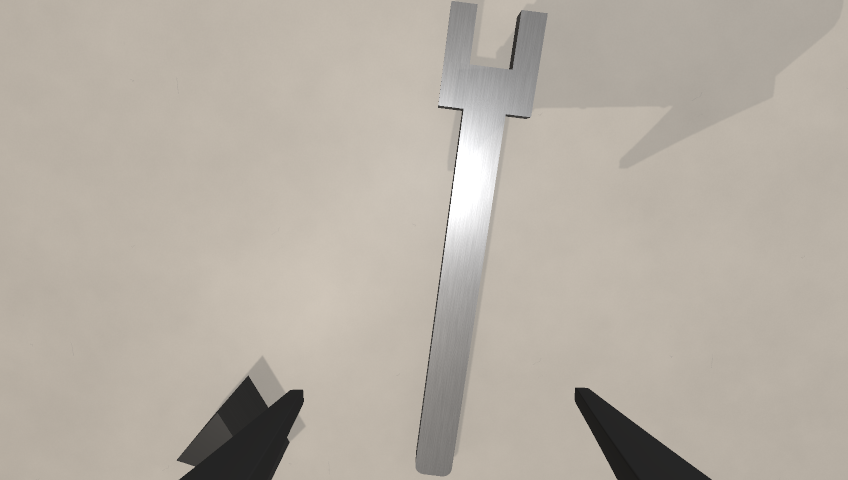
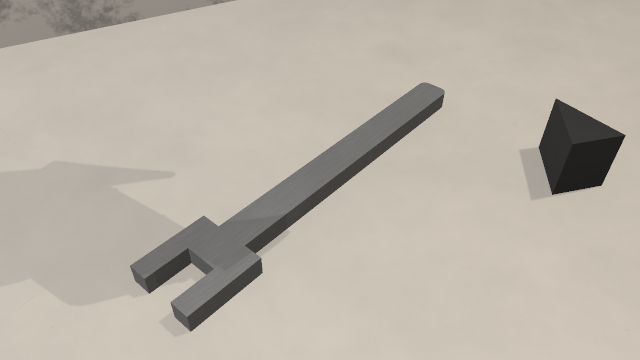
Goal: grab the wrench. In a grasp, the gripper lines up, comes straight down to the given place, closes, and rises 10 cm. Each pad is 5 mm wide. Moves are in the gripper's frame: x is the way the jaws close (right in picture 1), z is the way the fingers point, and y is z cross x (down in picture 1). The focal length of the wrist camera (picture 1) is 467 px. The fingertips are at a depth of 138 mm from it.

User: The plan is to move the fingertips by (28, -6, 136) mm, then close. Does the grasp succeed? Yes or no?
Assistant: Yes

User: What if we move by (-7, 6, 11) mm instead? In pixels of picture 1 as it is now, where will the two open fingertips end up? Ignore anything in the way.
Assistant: (292, 395) and (541, 393)

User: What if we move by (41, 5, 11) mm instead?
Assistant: (442, 391) and (695, 390)

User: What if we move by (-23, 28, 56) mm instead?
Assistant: (289, 388) and (477, 387)
